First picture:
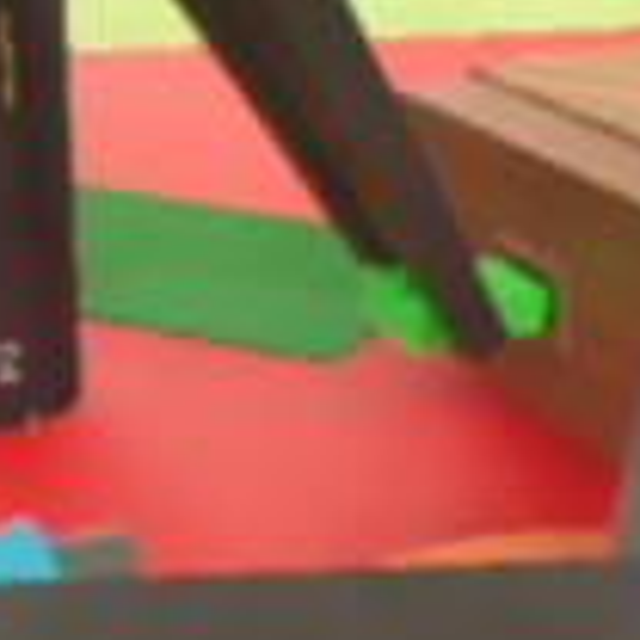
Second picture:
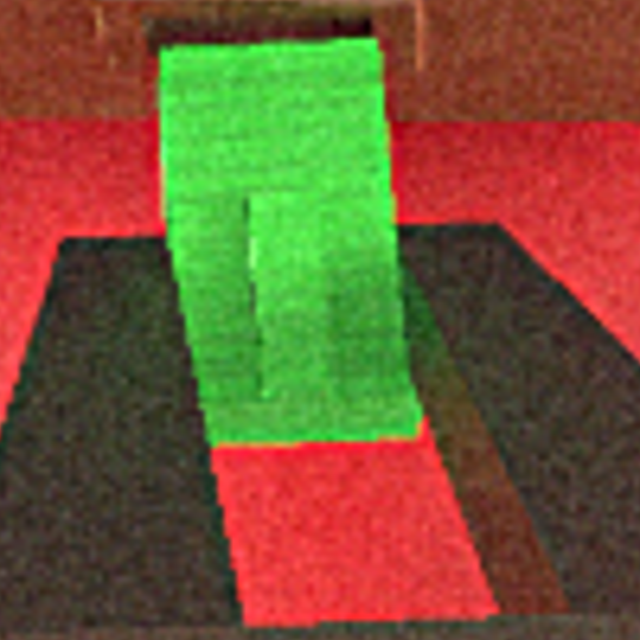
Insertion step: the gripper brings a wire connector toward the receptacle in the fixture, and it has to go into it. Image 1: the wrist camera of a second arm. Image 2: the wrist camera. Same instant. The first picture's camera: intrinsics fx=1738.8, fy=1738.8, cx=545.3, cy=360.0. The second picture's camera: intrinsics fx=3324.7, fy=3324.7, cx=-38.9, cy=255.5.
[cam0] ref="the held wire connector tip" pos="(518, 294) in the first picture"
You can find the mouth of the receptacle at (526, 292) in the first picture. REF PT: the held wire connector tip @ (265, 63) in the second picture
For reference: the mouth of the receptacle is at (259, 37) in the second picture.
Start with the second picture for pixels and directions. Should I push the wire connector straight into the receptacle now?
Not yet. Tilt the wire connector's rear end 5° left and 7° farther from the camera, pivoting on its tip. Turn it 6° counterclockwise, as seen from its rear end. Then slide it straight in.
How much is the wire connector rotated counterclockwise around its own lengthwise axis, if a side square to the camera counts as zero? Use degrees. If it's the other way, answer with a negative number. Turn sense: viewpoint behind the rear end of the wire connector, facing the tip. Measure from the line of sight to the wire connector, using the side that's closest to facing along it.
-5
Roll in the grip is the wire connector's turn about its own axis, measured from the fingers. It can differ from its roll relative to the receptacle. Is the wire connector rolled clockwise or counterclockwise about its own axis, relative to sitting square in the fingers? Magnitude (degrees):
0°
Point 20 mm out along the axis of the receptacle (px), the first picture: (379, 320)
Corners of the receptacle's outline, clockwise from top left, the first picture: (502, 256), (552, 284), (551, 329), (501, 299)
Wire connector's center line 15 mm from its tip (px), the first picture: (416, 306)
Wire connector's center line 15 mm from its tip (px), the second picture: (286, 348)
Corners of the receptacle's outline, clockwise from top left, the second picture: (140, 15), (374, 16), (376, 59), (150, 58)
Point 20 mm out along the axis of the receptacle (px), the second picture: (245, 434)
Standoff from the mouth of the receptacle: 1.4 mm
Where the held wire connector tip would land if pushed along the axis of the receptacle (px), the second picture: (266, 37)
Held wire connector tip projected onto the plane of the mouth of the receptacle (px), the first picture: (528, 292)
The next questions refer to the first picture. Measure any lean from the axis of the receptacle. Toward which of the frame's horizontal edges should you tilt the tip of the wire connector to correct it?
Toward the top edge
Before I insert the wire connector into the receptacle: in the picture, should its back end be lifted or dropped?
Dropped
